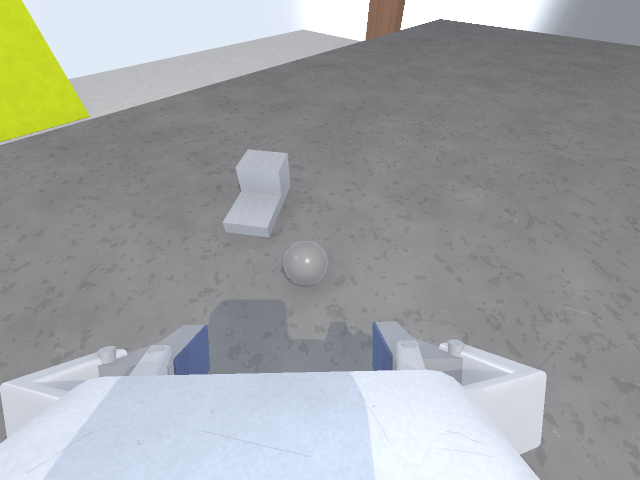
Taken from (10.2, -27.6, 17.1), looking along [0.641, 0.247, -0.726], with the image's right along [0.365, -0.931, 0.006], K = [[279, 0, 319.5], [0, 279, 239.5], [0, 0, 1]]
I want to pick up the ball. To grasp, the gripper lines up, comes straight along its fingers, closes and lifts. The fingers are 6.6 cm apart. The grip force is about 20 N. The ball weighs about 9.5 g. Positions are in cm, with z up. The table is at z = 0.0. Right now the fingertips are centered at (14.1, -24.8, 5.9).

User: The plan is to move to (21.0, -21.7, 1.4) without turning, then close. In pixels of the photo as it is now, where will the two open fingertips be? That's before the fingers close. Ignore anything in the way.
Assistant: (250, 268) and (344, 267)

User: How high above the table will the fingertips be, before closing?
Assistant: 1.4 cm

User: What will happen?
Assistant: It's held firmly, and lifts cleanly.
